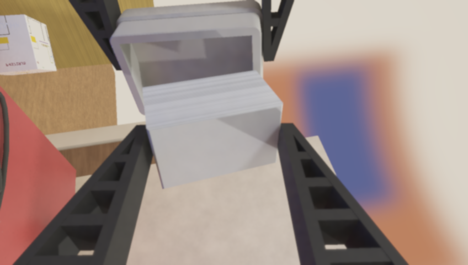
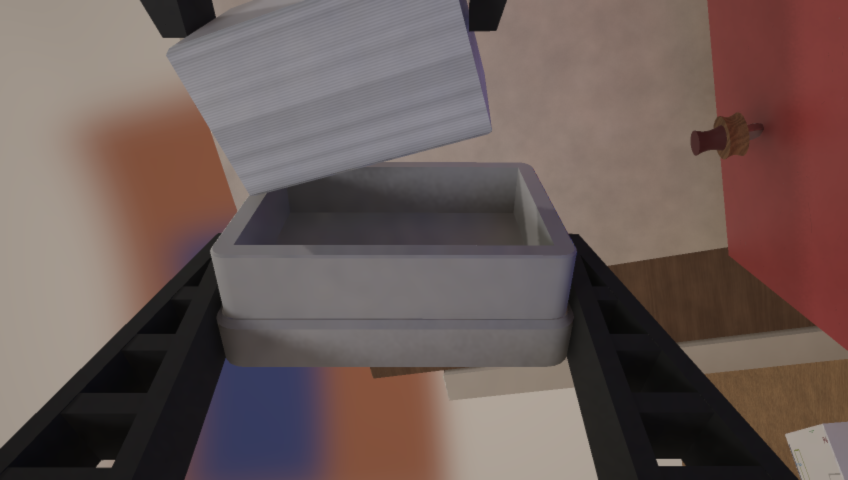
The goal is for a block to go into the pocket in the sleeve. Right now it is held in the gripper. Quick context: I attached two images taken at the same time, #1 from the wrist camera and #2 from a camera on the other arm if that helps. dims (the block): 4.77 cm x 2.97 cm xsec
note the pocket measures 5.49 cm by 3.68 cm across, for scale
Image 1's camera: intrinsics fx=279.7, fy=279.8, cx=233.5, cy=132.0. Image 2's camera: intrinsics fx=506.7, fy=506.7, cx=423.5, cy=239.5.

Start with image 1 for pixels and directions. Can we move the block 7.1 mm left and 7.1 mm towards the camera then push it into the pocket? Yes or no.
No. Swing the block's rear end 15° left and 11° away from the camera, pivoting on its leading end. Turn it 5° counterclockwise, as seen from its rear end. Then make that move, and push it straight in.

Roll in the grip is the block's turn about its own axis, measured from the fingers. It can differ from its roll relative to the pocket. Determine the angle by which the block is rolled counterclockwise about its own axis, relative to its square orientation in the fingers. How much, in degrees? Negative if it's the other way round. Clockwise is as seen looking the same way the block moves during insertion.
1
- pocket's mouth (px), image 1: (192, 77)
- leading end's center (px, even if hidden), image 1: (204, 107)
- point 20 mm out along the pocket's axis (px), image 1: (187, 106)
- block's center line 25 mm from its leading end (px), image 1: (218, 141)
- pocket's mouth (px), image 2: (398, 199)
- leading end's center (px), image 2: (375, 133)
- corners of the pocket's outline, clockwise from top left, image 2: (283, 166), (518, 167), (554, 245), (233, 244)
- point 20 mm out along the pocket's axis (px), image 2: (396, 100)
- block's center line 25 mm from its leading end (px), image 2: (326, 9)
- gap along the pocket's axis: 10.9 mm
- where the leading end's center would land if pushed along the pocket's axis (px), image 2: (377, 182)
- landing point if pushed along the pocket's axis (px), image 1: (206, 92)
